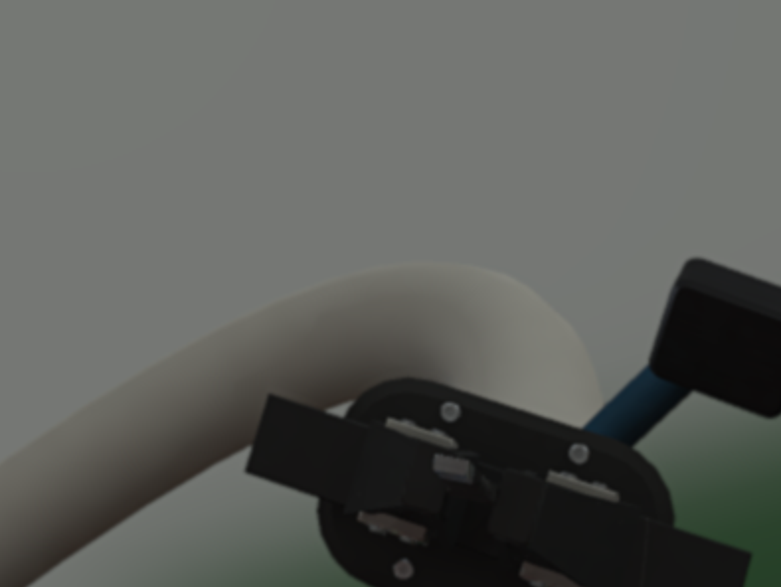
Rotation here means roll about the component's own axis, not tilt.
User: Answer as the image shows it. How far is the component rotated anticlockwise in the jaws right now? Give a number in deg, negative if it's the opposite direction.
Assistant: 8
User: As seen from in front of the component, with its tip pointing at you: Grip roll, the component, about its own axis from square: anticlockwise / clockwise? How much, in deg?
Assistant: Anticlockwise, 8°
